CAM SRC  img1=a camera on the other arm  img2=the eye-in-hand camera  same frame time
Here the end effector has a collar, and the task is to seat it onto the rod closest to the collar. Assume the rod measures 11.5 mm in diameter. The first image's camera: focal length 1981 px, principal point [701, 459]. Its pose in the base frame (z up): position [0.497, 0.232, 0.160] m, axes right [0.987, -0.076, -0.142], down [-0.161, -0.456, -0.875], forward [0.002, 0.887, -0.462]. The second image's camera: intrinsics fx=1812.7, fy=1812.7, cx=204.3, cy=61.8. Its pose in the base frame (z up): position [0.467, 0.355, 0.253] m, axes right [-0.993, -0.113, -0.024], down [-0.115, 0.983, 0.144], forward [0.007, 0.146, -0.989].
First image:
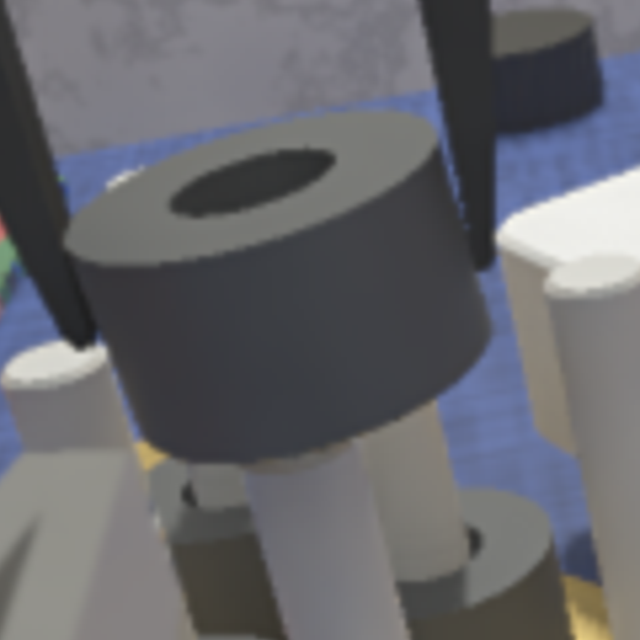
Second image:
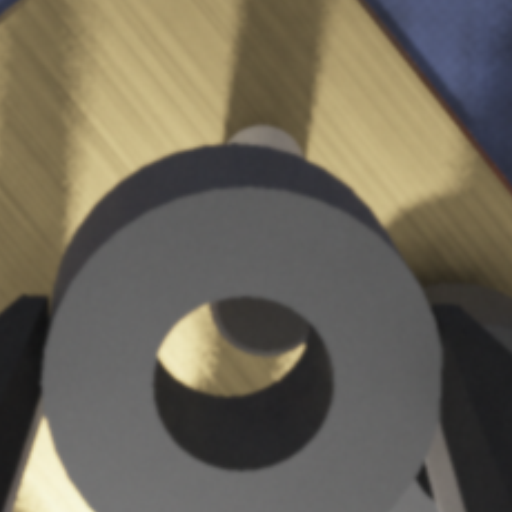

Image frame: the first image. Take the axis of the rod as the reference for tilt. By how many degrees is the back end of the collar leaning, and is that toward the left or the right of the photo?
4°, toward the left.
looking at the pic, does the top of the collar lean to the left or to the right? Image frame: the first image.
left
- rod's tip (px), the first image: [295, 438]
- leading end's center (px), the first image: [317, 373]
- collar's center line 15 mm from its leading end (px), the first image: [267, 227]
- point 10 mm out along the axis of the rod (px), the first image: [269, 343]
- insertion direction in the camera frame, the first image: [0.14, 0.88, 0.46]
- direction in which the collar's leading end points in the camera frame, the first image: [0.21, 0.86, 0.46]
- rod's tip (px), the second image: [266, 303]
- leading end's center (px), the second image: [229, 318]
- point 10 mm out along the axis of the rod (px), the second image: [267, 332]
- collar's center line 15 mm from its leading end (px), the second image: [240, 367]
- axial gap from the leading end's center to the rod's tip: 6.1 mm
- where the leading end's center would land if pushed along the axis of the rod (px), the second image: [230, 300]
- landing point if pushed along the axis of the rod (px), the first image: [332, 431]
